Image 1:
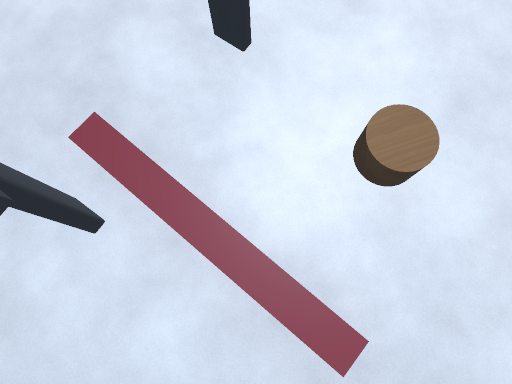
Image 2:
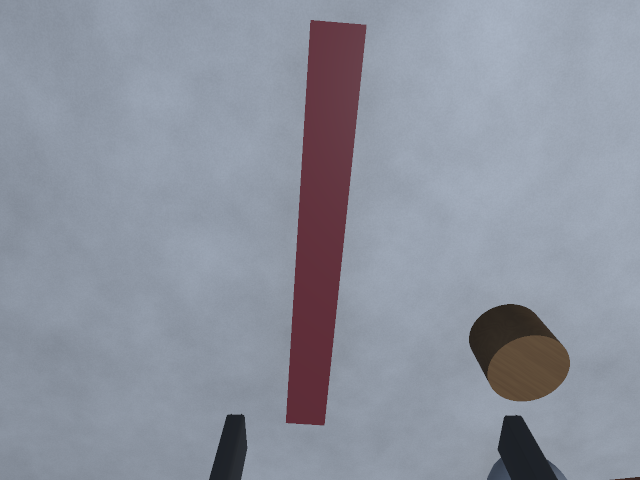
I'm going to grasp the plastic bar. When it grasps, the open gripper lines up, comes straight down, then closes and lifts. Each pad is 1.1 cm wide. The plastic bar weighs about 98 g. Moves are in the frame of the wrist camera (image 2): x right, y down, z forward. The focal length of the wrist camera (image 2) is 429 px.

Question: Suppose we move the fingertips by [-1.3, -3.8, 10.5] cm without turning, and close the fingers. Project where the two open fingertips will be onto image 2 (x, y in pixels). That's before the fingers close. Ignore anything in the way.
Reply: [257, 251] and [380, 251]

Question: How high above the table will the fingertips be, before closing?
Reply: 1.9 cm

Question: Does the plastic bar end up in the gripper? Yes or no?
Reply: Yes

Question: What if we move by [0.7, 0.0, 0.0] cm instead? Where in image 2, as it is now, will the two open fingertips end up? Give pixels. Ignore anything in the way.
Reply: [276, 429] and [528, 430]
